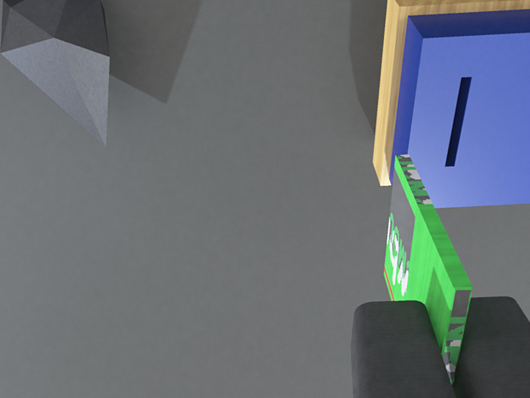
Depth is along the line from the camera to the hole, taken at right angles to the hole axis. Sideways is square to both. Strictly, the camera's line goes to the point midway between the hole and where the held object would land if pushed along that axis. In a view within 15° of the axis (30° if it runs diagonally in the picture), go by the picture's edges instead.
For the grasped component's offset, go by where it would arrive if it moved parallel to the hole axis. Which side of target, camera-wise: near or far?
Near.
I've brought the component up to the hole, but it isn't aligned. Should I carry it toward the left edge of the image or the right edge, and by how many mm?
The right edge, 18 mm
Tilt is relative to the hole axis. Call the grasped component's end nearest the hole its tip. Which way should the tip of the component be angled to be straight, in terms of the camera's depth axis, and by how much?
Toward the camera, 6°
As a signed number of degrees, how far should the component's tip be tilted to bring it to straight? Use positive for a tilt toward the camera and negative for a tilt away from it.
+6°
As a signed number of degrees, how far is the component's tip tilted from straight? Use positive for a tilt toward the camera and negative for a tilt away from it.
-6°
